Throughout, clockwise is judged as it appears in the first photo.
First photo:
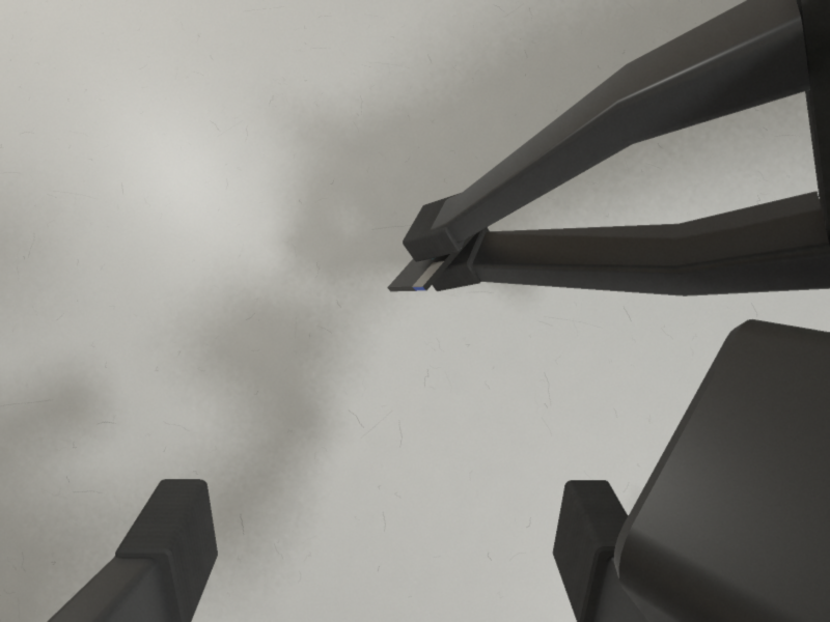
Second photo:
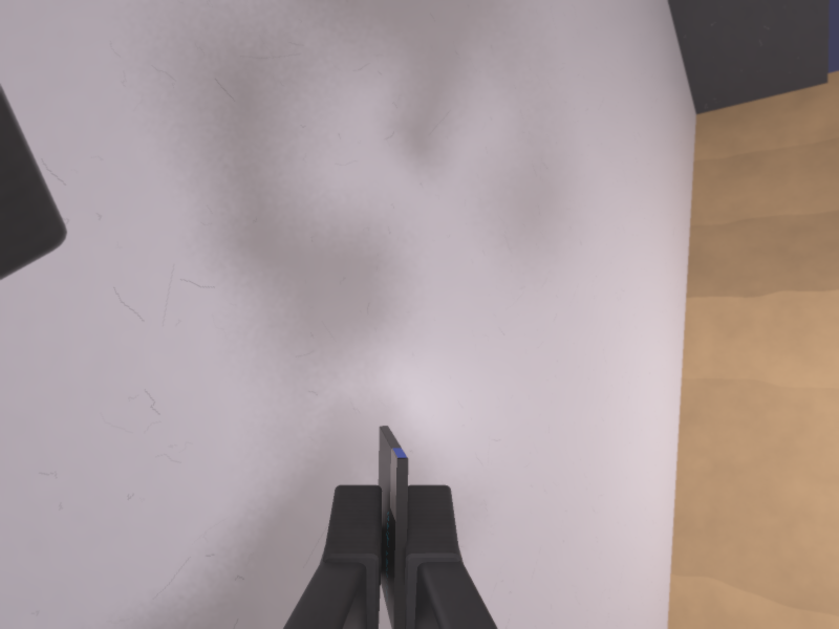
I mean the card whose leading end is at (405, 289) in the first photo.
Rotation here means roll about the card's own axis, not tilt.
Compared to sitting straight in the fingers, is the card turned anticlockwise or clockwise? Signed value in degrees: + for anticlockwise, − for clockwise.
+9
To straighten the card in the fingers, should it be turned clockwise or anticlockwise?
clockwise
